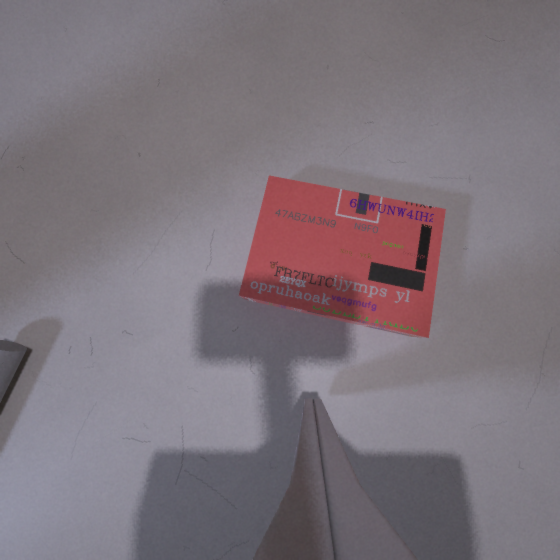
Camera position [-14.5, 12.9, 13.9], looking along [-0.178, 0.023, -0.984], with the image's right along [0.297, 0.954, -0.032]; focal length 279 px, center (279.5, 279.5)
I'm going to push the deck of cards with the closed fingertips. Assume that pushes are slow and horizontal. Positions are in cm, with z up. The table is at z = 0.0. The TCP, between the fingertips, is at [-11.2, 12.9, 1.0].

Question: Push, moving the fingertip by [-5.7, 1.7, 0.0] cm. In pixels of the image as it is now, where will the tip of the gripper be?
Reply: [309, 271]

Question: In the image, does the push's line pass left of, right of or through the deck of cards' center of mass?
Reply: Left of it

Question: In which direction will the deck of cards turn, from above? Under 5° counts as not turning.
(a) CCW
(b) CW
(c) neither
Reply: b
